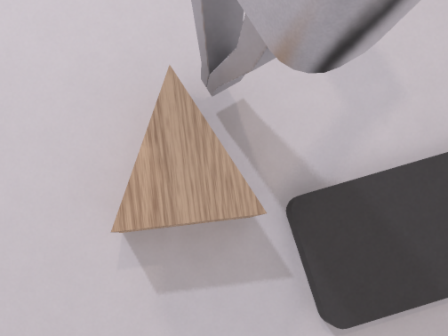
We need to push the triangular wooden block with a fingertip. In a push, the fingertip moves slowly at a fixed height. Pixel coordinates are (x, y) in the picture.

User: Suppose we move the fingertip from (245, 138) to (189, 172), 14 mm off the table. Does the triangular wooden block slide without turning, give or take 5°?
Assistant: Yes.
